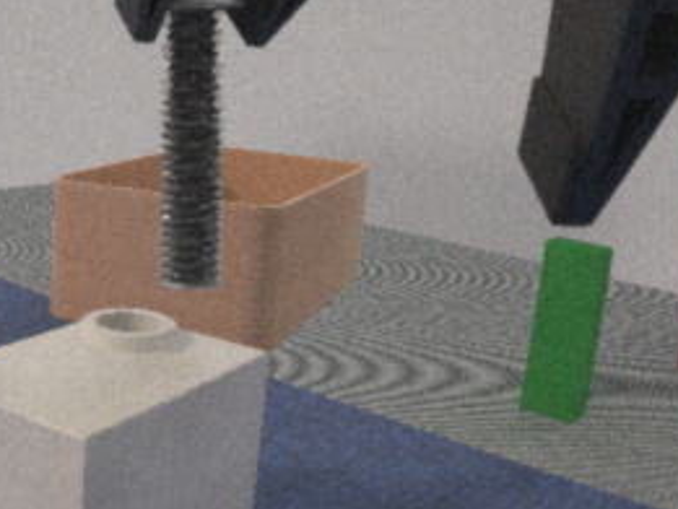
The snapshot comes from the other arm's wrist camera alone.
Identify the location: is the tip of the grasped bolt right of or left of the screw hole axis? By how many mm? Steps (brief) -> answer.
Tip at x=189, y=283, screw hole at x=129, y=321
Gap along the axis ≈ 13.3 mm
Pushed straight in, it lands at x=186, y=325
Its miss has a component of 57.2 px right
Scale that way ≈ 3.26 px/mm
Offset = 57.2 / 3.26 = 17.5 mm
=> 17.5 mm right
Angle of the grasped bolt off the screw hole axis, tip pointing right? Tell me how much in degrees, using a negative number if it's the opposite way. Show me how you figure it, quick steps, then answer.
Tip at x=189, y=283
50 mm back along its center line: x=192, y=118
If it were straight, that would be at x=200, y=118
The difference has a component of 8.3 px left
At about 3.39 px/mm, that's 8.3 / 3.39 = 2.4 mm
Its back end leans asin(2.4 / 50) = 3° that way, so its tip points right
=> 3
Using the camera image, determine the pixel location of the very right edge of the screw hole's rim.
x=163, y=324
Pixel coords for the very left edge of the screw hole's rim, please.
x=95, y=319
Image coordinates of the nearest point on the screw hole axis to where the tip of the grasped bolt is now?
x=131, y=280
